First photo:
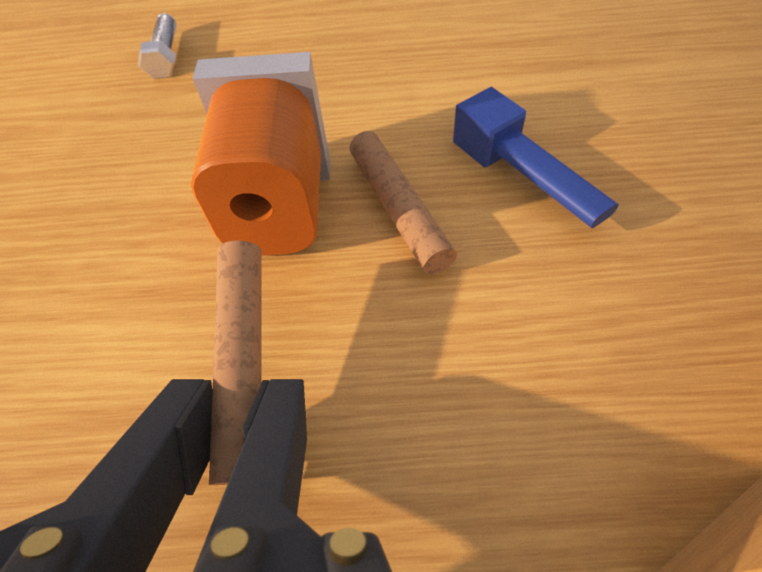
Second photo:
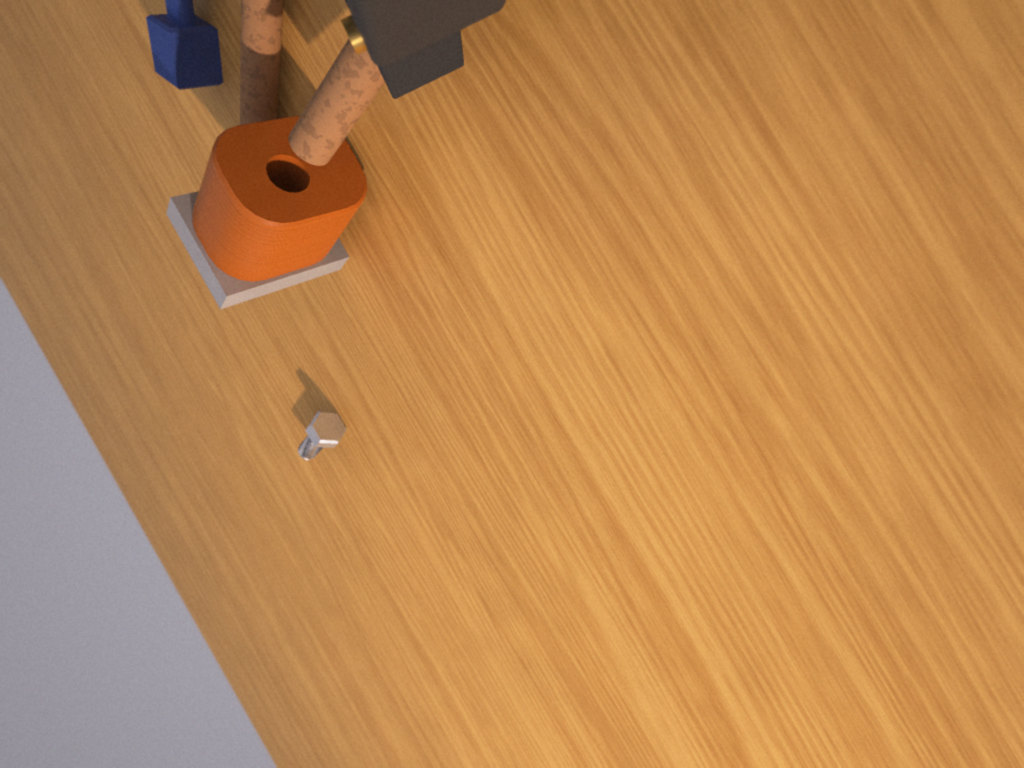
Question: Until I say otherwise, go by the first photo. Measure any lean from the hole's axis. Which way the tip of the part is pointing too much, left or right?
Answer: It points too much to the left.
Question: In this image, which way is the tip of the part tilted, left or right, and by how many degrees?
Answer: Left, 6 degrees
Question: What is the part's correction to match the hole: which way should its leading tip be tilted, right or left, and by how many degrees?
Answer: Right, 6 degrees
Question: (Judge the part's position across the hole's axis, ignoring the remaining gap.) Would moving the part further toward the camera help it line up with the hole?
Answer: Yes
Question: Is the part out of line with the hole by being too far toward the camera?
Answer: No
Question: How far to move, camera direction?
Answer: 1.3 mm toward the camera.
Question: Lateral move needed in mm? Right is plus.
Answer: 1.2 mm
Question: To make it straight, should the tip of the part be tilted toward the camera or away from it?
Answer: The tip should be tilted 9° away from the camera.
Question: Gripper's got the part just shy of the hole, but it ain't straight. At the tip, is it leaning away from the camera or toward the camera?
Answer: Toward
